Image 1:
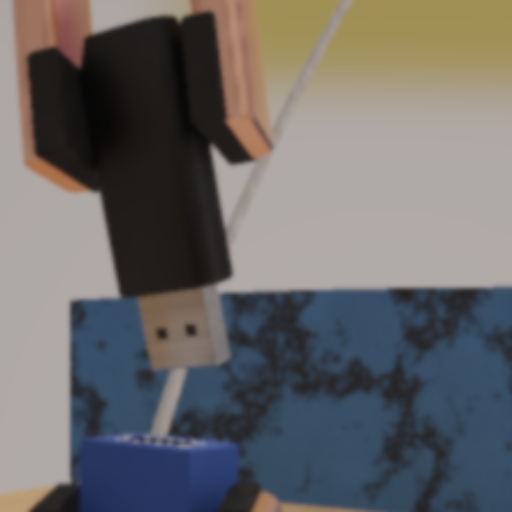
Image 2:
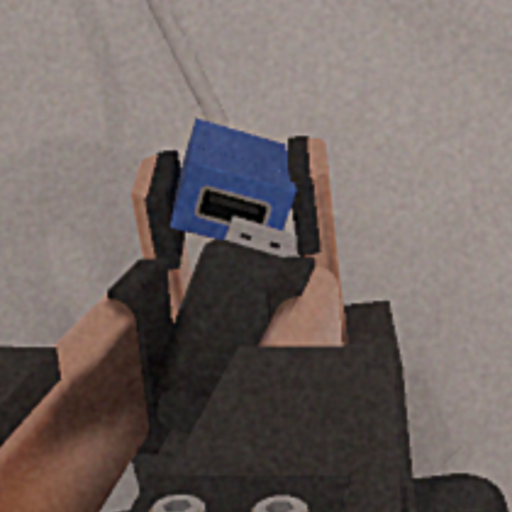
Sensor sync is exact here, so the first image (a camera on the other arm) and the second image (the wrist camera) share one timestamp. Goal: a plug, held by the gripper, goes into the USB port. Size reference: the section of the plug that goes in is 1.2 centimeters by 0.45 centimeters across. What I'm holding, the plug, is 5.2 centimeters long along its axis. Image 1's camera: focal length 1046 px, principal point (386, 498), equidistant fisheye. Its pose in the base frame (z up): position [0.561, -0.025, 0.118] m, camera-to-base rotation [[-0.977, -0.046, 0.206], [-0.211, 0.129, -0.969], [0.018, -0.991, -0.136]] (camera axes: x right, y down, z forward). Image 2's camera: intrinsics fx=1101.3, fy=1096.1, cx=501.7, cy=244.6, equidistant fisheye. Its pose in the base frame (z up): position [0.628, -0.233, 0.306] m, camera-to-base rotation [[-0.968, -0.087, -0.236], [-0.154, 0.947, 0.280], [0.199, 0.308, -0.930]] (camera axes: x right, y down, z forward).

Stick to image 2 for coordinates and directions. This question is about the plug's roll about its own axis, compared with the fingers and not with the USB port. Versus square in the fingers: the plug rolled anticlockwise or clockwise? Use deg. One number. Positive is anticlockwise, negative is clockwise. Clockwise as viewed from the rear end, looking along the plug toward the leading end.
-20

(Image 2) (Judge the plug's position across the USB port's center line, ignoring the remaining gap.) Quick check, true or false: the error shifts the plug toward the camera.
False

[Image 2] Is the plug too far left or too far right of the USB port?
right

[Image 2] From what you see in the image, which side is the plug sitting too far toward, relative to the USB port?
The right

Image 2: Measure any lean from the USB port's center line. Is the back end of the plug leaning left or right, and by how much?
Left, 11°

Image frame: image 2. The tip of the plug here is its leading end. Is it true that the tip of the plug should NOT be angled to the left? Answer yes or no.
no

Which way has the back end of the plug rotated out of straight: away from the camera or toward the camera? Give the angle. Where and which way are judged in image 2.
Away from the camera, 11°
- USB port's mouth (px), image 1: (159, 441)
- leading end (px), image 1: (191, 364)
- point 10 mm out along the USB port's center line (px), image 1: (161, 377)
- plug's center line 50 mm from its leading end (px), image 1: (132, 42)
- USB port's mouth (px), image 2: (233, 209)
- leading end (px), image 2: (262, 235)
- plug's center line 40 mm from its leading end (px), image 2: (222, 367)
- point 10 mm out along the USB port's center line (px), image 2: (233, 225)
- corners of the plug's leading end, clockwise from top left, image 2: (233, 215), (297, 234), (290, 255), (227, 236)
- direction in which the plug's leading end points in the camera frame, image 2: [-0.04, -0.50, 0.87]
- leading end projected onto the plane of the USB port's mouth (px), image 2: (260, 215)
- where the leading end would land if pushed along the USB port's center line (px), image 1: (188, 443)
